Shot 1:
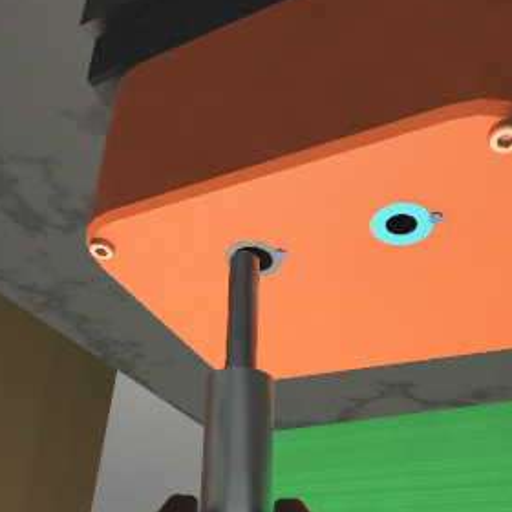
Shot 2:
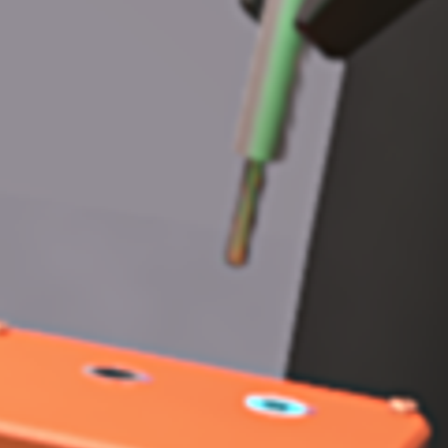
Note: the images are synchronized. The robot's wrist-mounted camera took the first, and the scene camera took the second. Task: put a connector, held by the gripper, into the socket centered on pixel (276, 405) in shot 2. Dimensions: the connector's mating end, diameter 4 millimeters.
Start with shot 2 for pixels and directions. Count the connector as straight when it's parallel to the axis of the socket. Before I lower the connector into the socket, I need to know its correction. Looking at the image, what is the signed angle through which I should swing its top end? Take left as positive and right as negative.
4°
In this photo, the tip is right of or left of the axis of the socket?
left
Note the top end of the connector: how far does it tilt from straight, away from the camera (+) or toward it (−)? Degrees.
-3°
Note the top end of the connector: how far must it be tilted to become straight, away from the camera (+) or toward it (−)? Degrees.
3°
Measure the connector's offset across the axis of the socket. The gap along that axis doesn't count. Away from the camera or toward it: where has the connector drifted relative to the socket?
Away from it
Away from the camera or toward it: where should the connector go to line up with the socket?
Toward it
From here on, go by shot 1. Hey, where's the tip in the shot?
(244, 257)
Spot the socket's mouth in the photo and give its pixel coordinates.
(401, 224)
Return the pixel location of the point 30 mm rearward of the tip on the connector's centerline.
(237, 473)
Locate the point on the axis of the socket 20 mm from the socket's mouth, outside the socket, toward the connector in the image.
(391, 342)
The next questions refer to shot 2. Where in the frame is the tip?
(234, 264)
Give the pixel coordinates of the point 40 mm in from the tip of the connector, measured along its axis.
(291, 16)
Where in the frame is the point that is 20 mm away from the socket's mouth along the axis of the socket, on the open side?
(296, 277)
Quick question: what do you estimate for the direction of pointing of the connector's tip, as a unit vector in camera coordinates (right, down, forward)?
[-0.17, 0.93, 0.33]
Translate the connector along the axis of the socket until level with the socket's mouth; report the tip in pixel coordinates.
(219, 364)
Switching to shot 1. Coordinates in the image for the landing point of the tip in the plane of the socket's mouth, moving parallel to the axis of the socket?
(259, 154)
